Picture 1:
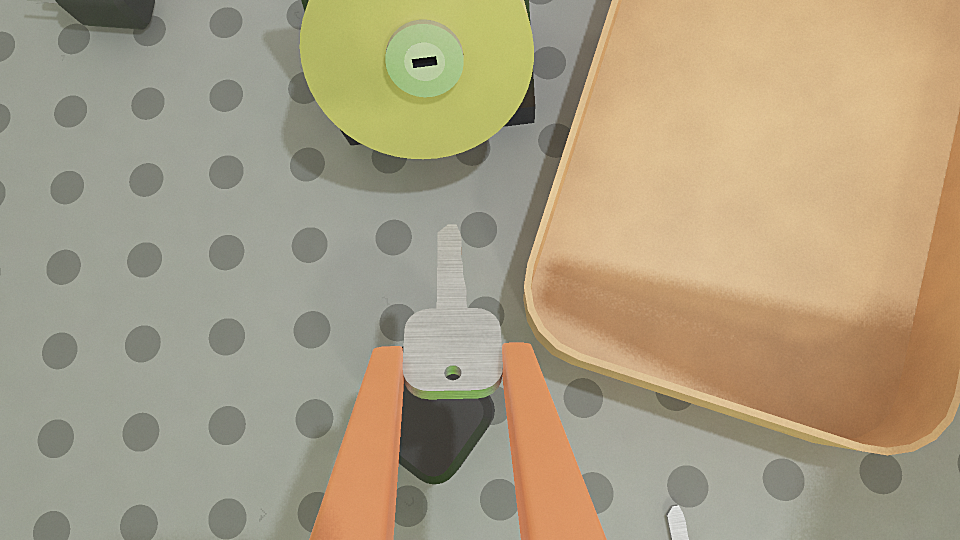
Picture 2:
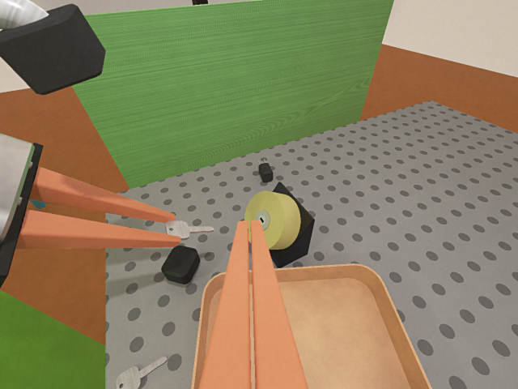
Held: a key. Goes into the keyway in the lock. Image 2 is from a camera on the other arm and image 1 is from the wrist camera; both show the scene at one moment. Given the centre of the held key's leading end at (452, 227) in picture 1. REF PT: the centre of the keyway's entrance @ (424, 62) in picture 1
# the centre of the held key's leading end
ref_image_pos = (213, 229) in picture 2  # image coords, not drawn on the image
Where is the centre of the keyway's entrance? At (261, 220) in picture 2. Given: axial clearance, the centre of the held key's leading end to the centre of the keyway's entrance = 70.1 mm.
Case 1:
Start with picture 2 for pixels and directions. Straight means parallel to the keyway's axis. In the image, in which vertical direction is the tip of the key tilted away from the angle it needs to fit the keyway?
Up
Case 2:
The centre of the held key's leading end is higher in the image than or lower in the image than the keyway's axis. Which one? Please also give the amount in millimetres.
Lower, 16 mm
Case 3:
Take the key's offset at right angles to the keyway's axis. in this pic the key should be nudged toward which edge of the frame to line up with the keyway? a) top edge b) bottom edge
a
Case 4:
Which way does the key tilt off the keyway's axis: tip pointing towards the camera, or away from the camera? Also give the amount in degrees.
Towards, 5°
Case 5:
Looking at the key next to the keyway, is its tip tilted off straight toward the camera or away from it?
Its tip is tilted off toward the camera.
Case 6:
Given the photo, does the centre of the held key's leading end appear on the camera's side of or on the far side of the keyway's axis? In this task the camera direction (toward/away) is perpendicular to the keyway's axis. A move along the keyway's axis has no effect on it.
Far side
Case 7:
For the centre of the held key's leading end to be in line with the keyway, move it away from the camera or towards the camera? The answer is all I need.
Towards
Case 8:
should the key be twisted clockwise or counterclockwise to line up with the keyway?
counterclockwise
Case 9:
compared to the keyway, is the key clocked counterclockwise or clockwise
clockwise
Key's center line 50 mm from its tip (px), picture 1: (453, 384)
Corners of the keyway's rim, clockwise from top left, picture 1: (411, 59), (436, 55), (437, 65), (413, 68)
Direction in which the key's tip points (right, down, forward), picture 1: [-0.03, -0.76, 0.65]
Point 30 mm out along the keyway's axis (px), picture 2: (244, 218)
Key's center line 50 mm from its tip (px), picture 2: (168, 230)
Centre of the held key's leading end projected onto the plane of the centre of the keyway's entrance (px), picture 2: (258, 231)
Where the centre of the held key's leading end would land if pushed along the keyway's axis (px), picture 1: (448, 100)
